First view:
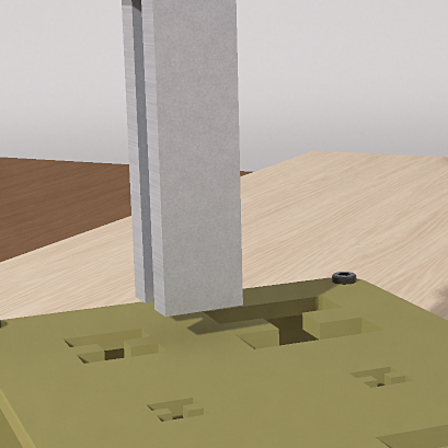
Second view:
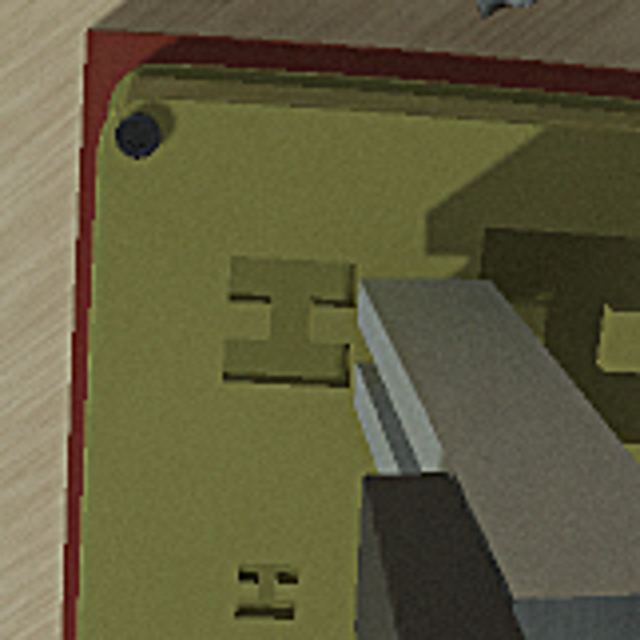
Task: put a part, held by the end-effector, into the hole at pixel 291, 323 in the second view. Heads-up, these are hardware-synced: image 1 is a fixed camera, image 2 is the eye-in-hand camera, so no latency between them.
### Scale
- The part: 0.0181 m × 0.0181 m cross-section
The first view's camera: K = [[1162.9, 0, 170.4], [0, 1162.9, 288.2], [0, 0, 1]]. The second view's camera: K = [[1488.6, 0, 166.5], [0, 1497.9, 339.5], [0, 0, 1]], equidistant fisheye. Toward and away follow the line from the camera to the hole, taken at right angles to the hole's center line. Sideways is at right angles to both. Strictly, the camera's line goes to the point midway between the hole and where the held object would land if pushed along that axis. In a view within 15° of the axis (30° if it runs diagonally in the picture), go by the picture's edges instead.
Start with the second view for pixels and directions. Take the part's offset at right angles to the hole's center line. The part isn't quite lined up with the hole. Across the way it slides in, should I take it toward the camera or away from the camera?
toward
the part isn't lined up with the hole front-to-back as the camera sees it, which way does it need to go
forward, toward the camera
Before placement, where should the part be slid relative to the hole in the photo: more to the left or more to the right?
It should be slid more to the left.
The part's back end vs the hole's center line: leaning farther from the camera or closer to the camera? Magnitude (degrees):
0°
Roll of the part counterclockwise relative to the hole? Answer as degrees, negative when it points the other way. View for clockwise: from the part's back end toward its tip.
3
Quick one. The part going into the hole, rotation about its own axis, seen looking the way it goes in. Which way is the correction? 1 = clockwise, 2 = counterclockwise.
1
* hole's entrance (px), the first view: (114, 345)
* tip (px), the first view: (188, 300)
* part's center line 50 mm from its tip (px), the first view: (180, 71)
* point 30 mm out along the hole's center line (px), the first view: (106, 209)
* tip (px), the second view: (421, 342)
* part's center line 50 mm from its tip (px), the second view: (496, 478)
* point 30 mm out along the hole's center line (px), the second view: (310, 390)
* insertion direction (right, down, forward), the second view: [0.00, -0.29, 0.96]
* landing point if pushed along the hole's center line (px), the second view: (412, 327)
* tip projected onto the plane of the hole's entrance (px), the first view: (189, 334)
